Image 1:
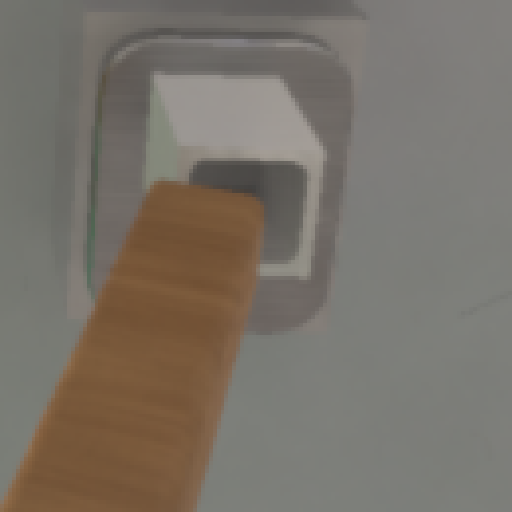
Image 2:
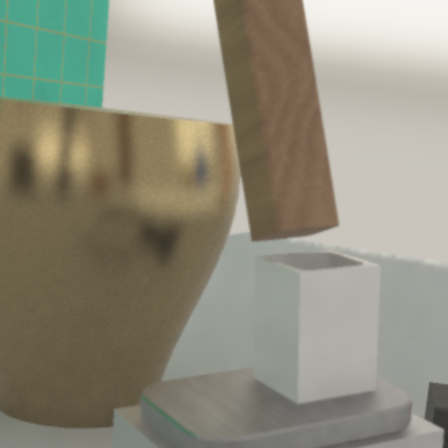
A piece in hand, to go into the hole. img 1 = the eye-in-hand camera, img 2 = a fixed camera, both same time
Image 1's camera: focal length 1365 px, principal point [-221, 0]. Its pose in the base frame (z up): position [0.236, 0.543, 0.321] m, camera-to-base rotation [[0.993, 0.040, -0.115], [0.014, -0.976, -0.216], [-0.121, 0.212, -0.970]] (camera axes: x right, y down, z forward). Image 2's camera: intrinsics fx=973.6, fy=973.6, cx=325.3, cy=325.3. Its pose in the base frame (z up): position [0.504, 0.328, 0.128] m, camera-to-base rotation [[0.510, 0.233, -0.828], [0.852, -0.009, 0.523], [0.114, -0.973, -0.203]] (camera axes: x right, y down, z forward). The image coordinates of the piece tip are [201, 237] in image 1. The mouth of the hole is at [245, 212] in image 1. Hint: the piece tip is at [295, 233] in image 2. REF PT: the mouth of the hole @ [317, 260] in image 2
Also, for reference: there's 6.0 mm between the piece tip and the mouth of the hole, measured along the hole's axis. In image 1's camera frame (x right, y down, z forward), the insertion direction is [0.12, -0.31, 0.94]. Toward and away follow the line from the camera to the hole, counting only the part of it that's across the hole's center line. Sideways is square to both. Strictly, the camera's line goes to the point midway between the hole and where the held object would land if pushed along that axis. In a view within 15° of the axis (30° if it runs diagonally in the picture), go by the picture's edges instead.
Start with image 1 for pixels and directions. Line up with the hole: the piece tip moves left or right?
Right
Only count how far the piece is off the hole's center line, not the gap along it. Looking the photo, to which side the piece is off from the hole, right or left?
Left
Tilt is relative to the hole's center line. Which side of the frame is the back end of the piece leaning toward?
Left
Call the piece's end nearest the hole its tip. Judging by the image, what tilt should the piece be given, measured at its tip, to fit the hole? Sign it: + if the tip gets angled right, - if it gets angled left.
-17°
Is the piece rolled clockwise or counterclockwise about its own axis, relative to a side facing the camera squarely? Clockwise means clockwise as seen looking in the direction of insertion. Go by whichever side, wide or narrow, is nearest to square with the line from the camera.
Counterclockwise
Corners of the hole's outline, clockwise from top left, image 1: [191, 157], [310, 162], [297, 265], [181, 259]
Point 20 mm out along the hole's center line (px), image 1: [270, 270]
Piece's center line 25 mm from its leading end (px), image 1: [174, 312]
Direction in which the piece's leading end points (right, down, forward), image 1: [0.43, -0.31, 0.85]
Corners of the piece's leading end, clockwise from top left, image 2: [247, 242], [280, 230], [343, 224], [308, 236]
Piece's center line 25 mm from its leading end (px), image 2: [280, 140]
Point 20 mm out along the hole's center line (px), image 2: [318, 183]
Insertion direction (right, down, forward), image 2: [-0.03, 0.97, 0.26]
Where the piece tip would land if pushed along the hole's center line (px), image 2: [294, 256]
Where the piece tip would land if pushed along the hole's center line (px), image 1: [195, 221]
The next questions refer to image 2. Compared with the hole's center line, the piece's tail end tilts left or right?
Left
